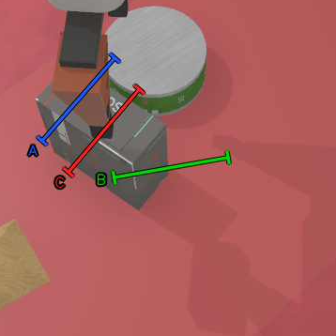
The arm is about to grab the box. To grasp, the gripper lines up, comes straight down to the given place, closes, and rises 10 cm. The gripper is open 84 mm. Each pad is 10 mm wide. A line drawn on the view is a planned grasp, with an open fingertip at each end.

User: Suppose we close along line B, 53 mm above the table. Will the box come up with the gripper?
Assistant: No
